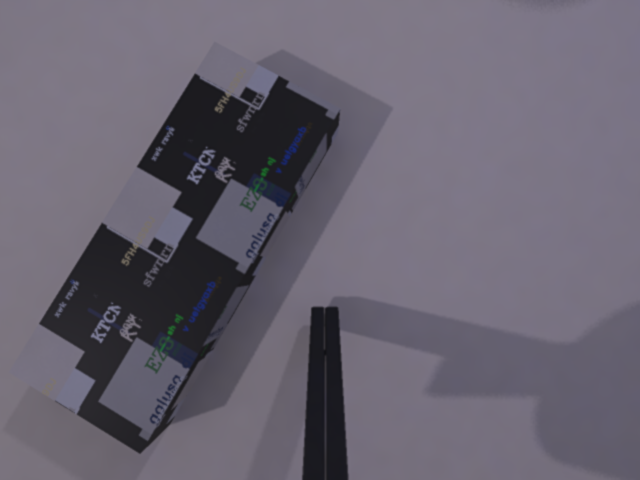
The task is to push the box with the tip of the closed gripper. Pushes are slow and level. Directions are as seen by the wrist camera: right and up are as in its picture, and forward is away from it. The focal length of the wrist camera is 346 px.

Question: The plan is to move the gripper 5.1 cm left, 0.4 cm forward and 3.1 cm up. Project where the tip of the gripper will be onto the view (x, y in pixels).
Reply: (213, 246)

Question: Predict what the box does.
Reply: It slides along with almost no turn.
